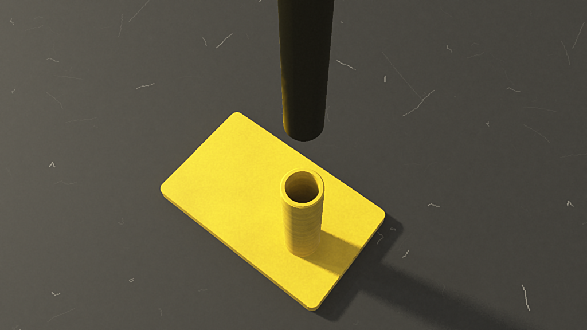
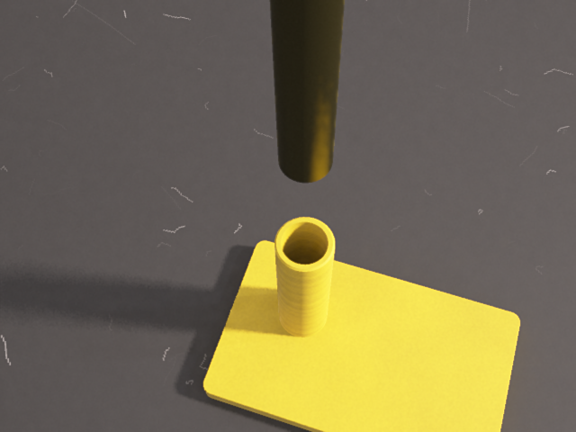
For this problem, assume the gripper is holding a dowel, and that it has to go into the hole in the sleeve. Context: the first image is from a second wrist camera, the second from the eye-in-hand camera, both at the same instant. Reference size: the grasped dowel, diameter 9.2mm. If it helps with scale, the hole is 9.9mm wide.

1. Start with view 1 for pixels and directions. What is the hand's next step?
It's lined up and straight, so push it straight in.
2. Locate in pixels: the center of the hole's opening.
(302, 186)
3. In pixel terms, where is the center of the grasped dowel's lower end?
(303, 123)
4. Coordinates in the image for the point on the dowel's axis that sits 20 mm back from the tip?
(304, 68)
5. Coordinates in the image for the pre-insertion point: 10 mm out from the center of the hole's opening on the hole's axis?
(302, 170)
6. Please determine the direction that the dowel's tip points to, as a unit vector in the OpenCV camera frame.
[0.01, 0.46, 0.89]
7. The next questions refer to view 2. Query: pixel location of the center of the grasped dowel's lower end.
(305, 159)
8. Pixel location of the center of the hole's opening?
(304, 243)
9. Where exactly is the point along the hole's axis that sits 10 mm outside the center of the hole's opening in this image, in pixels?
(305, 220)
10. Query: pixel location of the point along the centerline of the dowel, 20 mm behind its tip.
(306, 83)
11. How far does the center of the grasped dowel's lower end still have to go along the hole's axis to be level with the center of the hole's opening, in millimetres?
32.6 mm
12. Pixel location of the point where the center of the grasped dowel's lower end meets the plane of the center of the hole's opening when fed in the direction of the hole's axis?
(303, 244)
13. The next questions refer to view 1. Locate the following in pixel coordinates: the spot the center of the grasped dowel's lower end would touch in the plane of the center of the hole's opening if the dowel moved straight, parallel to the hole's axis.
(303, 186)
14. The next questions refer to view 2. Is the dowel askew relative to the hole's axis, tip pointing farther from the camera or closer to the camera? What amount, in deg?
0°
